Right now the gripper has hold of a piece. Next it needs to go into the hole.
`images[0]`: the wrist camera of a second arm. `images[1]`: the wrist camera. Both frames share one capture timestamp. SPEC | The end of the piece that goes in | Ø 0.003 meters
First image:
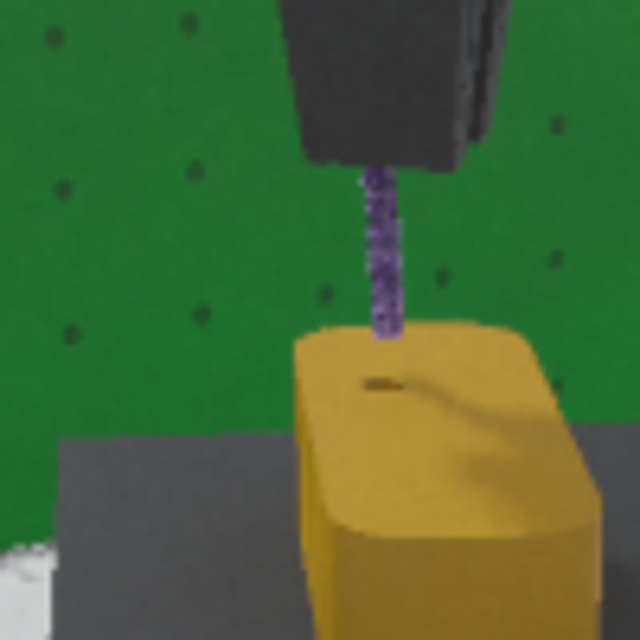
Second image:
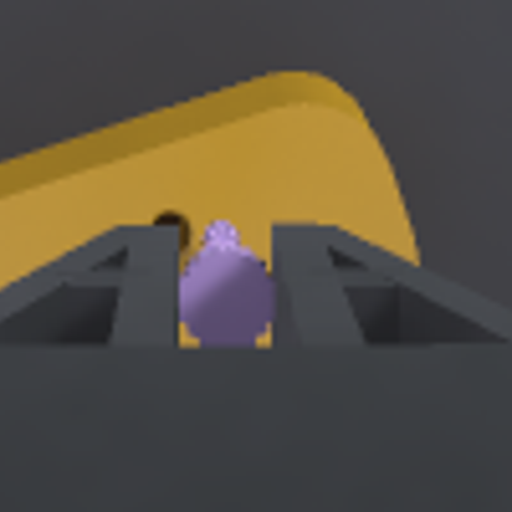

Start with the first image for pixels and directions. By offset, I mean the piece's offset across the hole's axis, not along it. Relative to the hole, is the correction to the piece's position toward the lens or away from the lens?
Toward the lens

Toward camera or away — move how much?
4.3 mm toward the camera.

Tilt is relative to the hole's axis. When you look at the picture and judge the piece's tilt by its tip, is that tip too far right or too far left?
The tip is too far right.

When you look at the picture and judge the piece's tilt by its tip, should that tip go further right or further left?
The tip should go further left.
